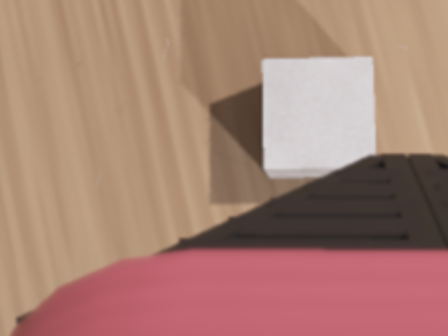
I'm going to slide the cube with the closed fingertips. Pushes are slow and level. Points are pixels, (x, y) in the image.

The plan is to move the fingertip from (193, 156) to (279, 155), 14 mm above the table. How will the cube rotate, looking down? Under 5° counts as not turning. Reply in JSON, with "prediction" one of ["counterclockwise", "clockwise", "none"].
{"prediction": "counterclockwise"}
